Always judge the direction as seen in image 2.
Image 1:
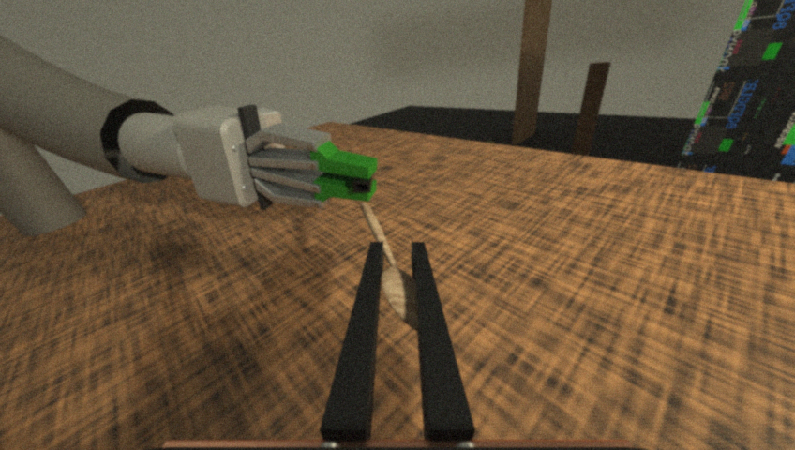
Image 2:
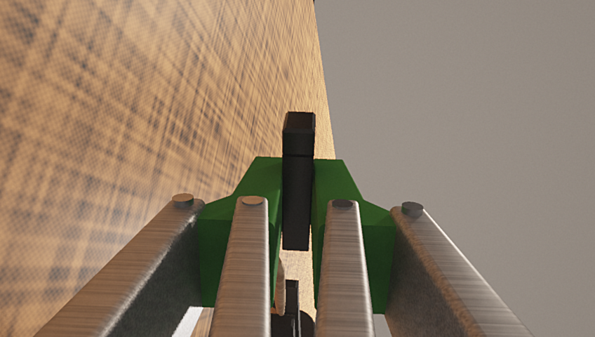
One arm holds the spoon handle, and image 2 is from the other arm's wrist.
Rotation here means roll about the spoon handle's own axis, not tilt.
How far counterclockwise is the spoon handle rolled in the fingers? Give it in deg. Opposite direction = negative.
32
